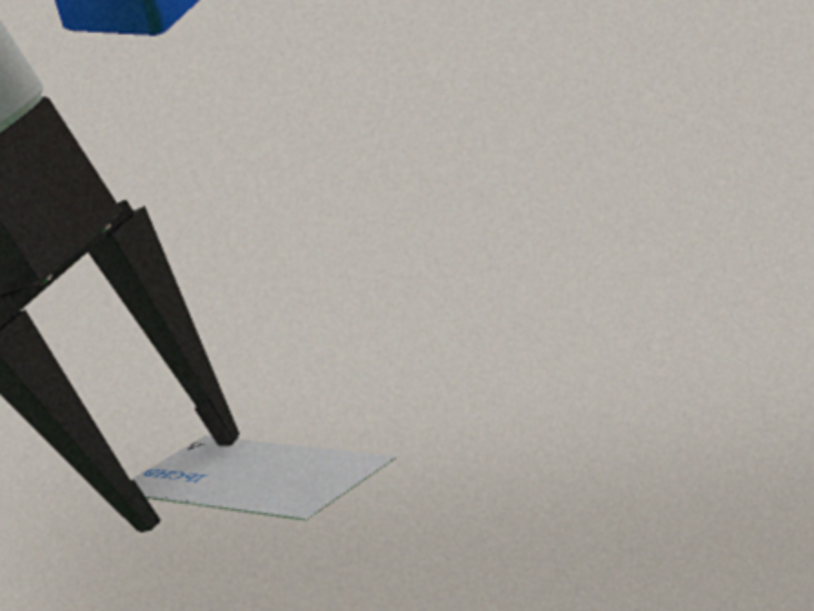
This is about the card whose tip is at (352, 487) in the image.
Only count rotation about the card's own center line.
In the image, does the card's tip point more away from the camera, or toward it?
toward

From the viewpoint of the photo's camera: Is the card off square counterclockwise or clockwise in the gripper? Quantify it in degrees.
clockwise, 14 degrees

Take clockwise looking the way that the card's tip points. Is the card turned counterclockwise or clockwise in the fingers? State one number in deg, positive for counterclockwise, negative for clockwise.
14
